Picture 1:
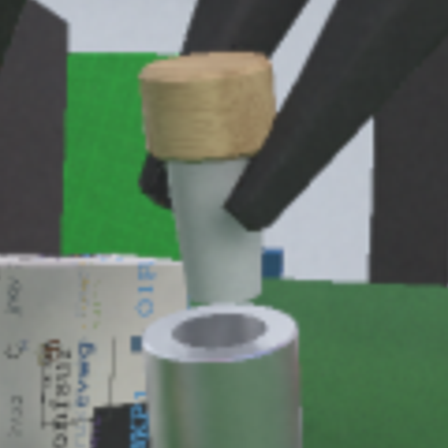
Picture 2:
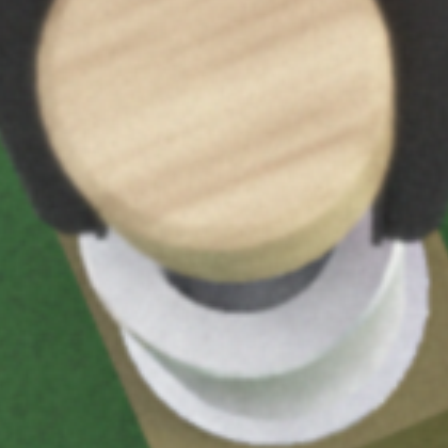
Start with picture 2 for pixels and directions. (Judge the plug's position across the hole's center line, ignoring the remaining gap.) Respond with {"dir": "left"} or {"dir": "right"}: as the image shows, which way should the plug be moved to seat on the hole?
{"dir": "left"}

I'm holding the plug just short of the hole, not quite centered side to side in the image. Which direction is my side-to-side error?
Rightward.
